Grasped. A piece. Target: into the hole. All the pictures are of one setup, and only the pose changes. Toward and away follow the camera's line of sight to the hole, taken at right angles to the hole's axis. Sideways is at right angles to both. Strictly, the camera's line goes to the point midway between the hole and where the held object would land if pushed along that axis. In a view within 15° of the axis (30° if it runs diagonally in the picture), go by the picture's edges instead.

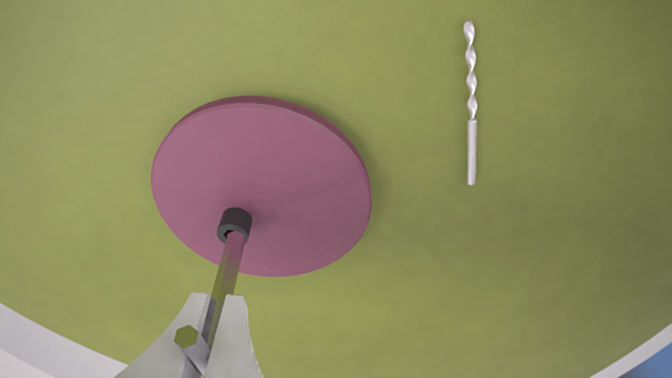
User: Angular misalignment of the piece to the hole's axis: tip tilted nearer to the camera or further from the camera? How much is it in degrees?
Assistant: 0.0 degrees
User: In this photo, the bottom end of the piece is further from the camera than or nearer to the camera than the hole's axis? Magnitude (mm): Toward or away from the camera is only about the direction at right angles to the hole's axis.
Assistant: 3.9 mm nearer
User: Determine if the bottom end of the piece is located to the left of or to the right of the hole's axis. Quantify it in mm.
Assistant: 1.6 mm right

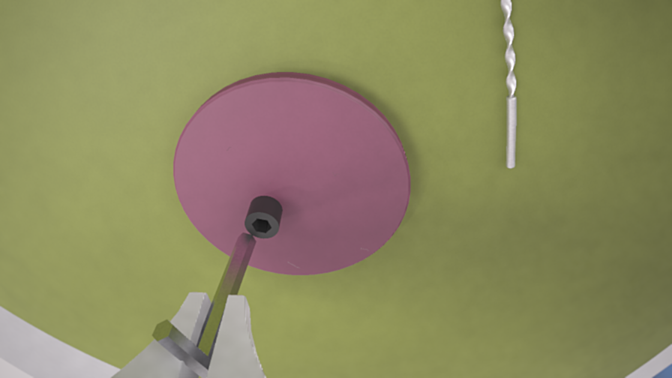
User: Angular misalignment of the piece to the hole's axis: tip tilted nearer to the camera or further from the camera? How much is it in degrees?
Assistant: 3.2 degrees nearer
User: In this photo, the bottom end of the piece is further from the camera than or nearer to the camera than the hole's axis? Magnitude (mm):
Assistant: 6.9 mm further
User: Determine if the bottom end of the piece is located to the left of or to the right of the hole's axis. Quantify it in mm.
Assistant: 3.3 mm left
